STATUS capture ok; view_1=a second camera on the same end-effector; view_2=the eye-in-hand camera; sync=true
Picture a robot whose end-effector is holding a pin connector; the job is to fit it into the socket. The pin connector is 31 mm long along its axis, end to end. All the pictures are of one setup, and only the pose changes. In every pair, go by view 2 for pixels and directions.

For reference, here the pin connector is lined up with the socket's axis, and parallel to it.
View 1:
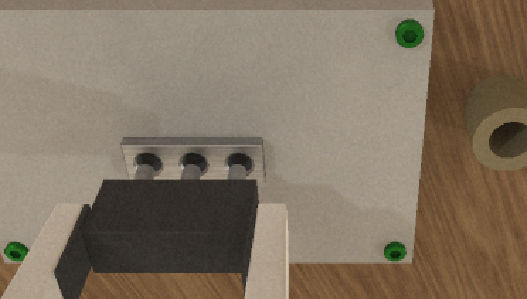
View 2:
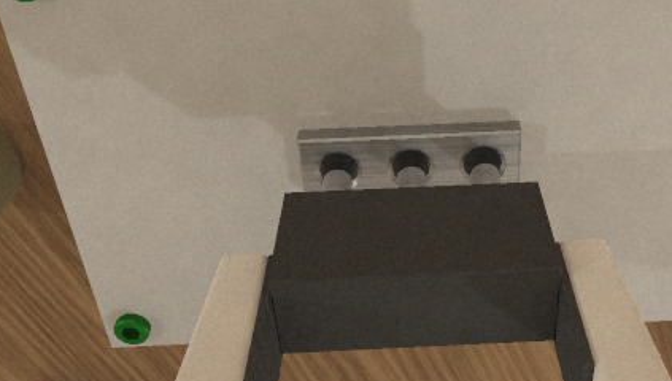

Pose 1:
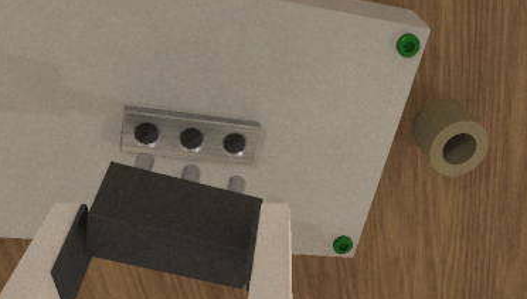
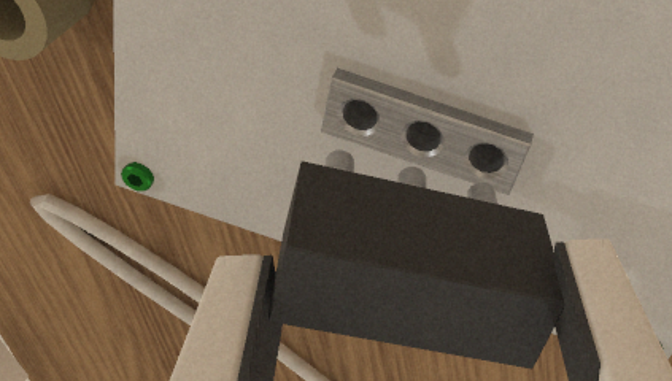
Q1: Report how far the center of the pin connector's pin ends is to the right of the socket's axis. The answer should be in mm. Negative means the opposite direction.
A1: +0.6
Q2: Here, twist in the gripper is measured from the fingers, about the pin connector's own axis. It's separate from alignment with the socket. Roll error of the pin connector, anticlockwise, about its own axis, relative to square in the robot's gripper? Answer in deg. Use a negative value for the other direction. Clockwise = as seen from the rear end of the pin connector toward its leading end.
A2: -18
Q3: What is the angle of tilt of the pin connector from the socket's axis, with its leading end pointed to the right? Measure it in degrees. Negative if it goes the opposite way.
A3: -12
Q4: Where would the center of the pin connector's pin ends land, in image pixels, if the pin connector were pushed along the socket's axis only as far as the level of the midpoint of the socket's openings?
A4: (428, 131)
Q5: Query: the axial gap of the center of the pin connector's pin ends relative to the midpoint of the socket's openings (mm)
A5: 13.4

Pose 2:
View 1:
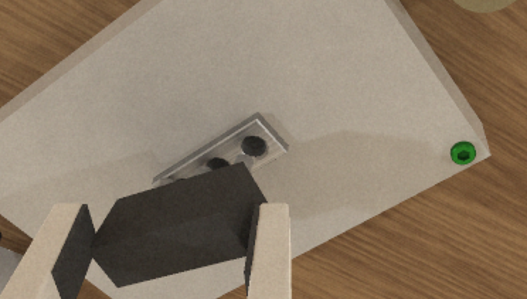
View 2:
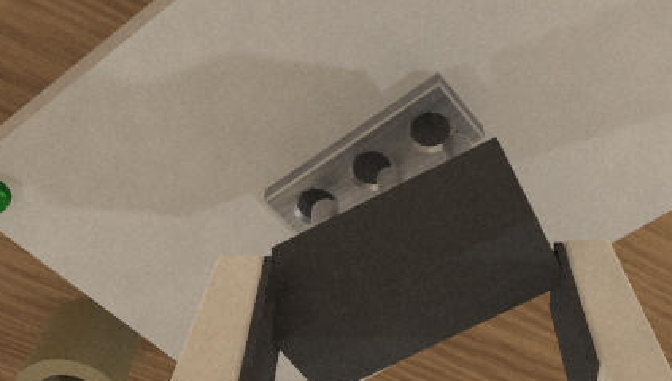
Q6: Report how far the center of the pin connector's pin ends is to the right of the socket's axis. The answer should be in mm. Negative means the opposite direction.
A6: +3.1
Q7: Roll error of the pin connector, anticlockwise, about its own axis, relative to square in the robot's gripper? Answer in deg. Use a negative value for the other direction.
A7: +24
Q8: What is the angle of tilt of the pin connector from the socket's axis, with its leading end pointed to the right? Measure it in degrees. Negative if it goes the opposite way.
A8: -8
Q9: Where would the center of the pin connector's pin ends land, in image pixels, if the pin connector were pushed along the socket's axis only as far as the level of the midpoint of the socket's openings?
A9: (390, 171)
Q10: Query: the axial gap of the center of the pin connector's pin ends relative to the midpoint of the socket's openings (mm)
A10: 2.1

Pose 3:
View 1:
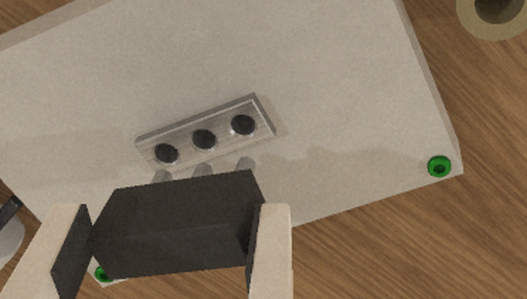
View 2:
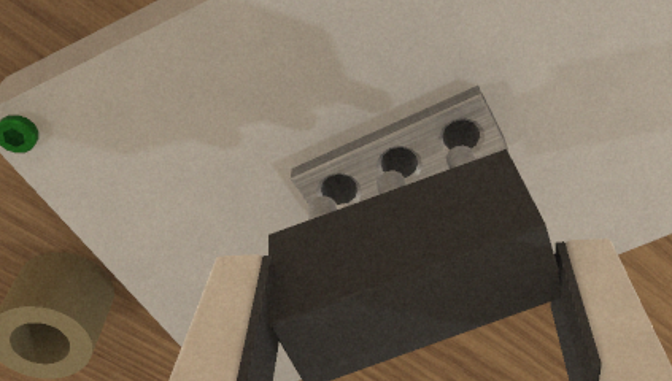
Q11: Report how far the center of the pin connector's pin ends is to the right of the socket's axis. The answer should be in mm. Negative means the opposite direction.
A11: -1.6
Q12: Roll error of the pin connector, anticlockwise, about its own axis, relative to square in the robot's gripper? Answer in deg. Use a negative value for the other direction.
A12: +16
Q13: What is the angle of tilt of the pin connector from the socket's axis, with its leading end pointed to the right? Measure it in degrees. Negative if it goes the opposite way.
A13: -6
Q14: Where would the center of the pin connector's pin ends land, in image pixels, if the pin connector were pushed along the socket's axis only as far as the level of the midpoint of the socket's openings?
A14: (389, 153)
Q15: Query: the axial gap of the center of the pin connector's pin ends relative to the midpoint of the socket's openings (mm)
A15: 9.3

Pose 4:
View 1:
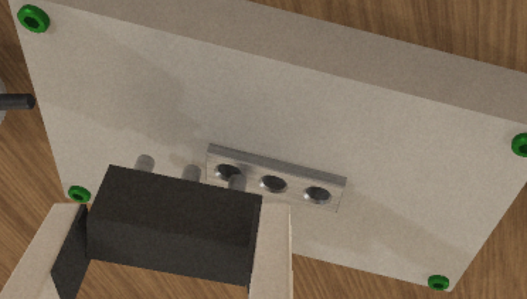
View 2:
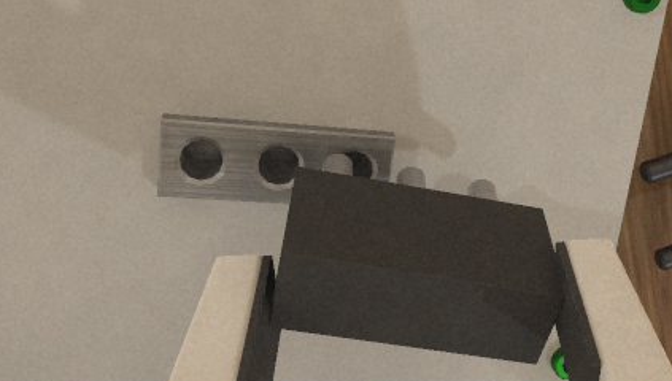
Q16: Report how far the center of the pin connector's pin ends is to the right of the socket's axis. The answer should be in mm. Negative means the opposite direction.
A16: +19.1
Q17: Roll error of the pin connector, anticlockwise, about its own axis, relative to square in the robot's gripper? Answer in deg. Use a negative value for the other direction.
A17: -15
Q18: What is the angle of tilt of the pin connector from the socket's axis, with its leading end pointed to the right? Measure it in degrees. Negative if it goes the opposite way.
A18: +14
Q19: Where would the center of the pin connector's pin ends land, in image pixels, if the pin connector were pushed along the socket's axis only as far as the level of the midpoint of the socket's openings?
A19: (408, 174)
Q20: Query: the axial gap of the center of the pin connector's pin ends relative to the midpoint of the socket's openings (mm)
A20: 2.1

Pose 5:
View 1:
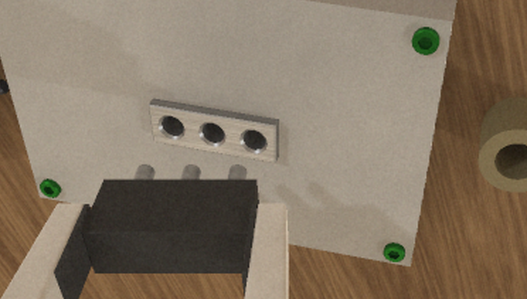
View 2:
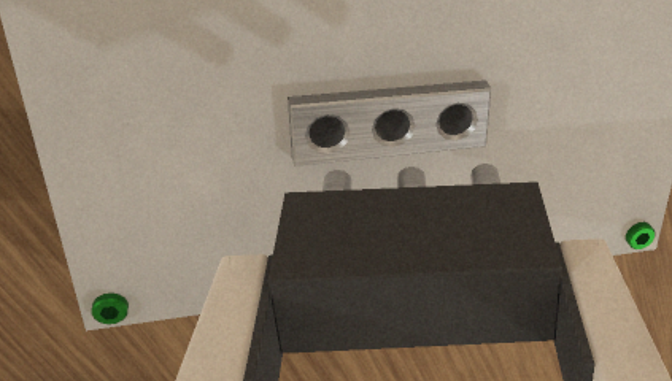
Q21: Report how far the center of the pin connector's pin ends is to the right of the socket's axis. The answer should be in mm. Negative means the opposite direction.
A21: -0.5
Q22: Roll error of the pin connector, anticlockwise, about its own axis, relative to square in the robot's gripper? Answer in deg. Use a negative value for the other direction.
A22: 0
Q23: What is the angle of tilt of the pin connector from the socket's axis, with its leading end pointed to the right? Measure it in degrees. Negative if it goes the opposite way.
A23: +11
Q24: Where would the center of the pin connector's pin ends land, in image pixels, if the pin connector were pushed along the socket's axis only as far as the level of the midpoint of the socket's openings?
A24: (389, 126)
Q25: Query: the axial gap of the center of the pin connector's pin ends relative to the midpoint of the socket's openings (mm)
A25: 17.1
